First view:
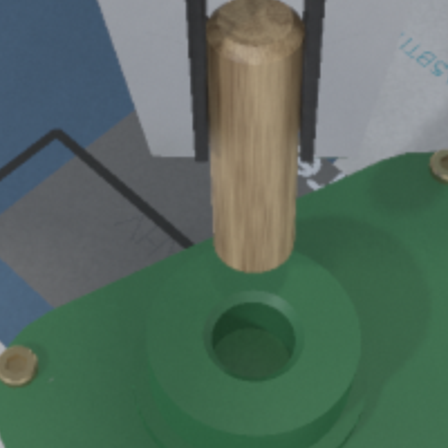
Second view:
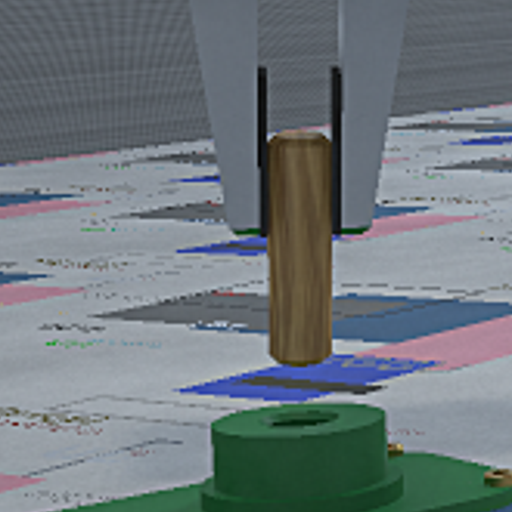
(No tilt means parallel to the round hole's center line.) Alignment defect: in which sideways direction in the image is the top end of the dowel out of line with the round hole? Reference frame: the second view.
Right

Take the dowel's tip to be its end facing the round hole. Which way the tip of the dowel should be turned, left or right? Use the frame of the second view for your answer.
It should be turned to the right.

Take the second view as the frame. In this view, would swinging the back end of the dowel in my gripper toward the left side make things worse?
No

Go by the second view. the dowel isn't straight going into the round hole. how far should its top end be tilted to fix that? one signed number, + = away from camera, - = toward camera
+7°

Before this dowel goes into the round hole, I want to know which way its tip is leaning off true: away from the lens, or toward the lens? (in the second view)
Away from the lens

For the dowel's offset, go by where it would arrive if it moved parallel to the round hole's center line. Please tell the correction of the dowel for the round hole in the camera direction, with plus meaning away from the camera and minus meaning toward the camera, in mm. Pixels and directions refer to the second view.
+6.1 mm
